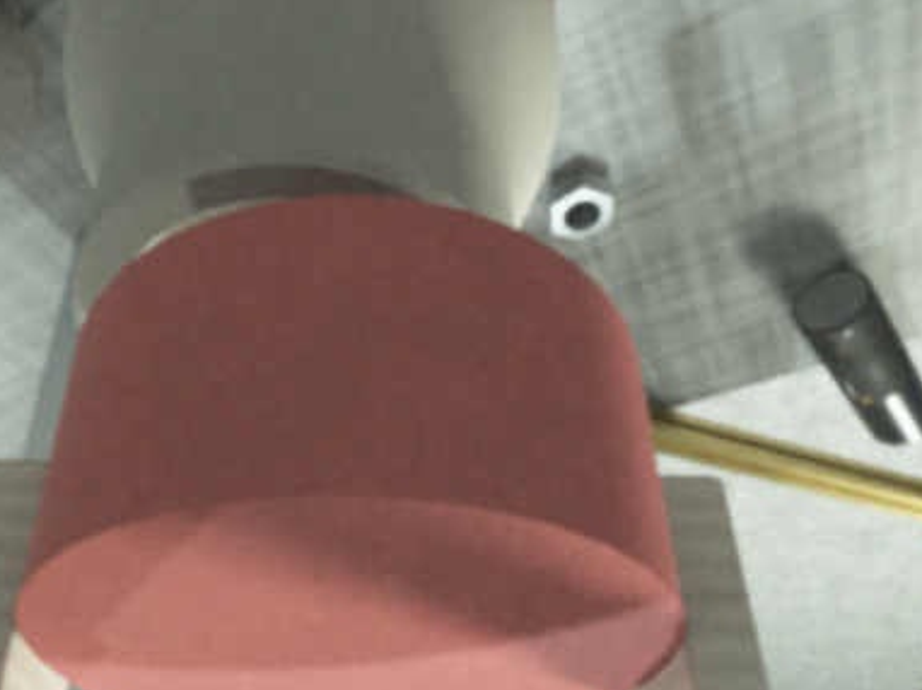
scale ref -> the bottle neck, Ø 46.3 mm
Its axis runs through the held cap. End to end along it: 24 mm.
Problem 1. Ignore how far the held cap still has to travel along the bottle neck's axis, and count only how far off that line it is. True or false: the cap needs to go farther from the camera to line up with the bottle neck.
True

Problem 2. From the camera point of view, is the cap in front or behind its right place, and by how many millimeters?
In front, 4 mm

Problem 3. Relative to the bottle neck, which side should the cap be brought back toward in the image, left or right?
Left

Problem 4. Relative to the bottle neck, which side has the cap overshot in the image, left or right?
Right

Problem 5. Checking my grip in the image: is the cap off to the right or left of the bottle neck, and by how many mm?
Right, 6 mm
